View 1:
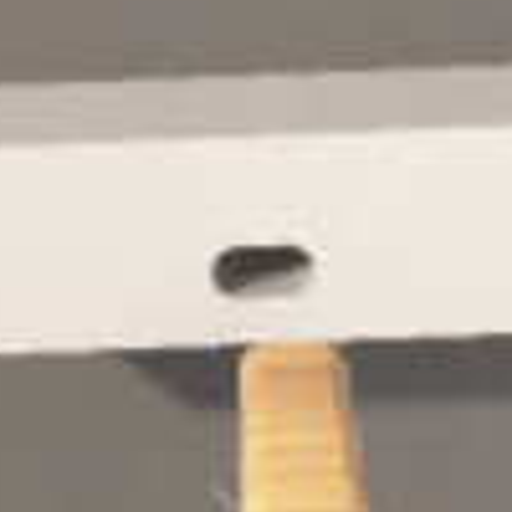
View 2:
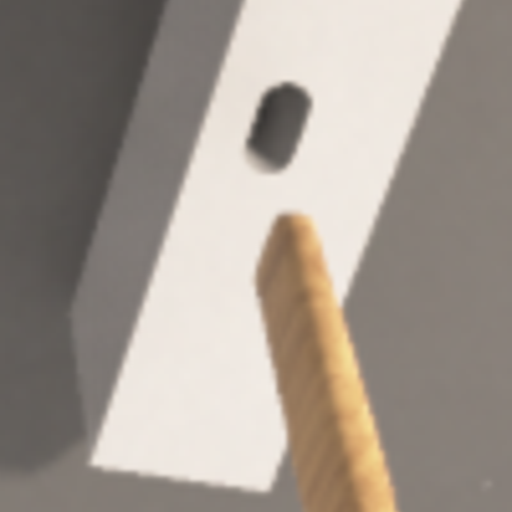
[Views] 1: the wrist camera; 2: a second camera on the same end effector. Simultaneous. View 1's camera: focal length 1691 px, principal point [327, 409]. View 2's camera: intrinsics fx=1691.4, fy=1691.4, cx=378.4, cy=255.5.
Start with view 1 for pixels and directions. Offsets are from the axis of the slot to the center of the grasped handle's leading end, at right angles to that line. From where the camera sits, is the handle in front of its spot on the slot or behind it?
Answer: behind

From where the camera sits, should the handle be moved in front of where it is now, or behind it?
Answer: in front

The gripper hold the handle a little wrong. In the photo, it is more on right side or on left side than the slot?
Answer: Right side

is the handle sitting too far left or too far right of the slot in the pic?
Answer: too far right

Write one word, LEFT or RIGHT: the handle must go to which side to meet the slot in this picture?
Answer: LEFT

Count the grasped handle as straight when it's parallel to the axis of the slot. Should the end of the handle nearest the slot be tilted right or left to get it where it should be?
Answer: right

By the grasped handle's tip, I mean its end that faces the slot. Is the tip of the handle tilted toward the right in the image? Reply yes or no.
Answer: no

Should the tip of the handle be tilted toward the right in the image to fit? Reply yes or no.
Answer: yes

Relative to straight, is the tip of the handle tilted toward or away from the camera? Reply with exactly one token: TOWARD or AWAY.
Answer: TOWARD

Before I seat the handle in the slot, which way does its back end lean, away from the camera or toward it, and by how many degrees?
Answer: Away from the camera, by 2 degrees.
